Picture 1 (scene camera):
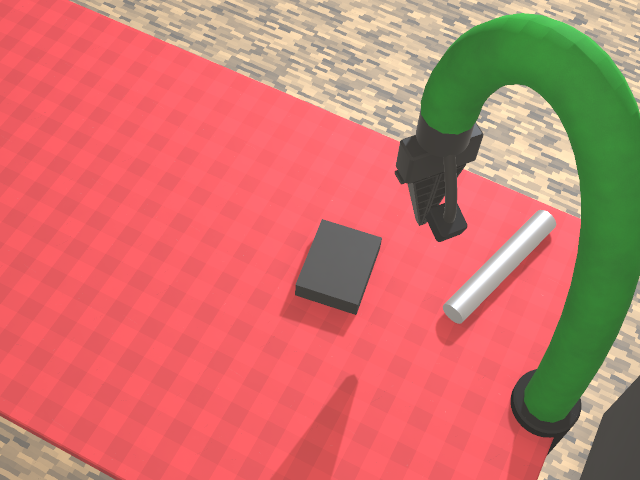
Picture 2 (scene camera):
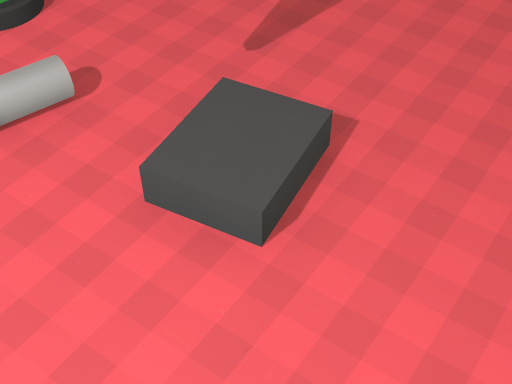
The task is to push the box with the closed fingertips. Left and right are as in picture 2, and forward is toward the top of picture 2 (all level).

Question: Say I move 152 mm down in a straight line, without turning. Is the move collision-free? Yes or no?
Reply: No
